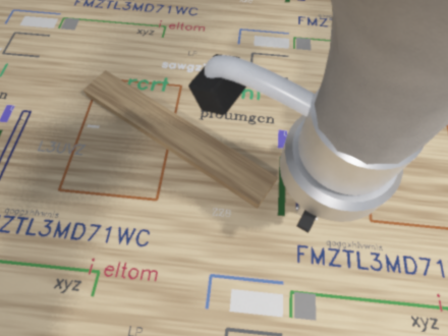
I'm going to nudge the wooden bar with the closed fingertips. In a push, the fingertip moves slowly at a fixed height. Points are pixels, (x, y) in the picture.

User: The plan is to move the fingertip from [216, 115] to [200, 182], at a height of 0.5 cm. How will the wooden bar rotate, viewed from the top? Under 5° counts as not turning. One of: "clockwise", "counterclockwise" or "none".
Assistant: clockwise
